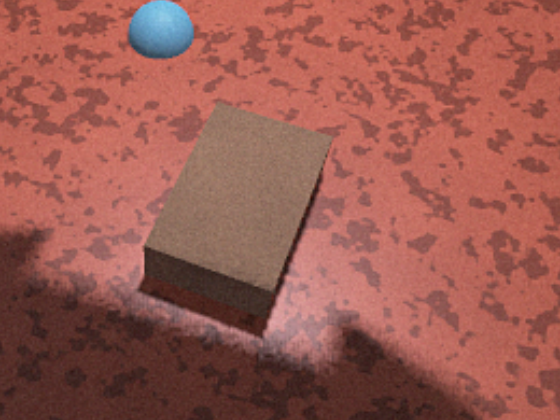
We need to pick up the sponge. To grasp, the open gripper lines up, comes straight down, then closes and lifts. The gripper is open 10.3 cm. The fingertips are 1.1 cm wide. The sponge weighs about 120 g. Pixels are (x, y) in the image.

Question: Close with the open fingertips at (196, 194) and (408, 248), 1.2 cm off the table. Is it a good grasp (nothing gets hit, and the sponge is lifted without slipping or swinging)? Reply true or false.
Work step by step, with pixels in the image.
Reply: Way in: a finger hits the sponge at (191, 184).
Answer: false
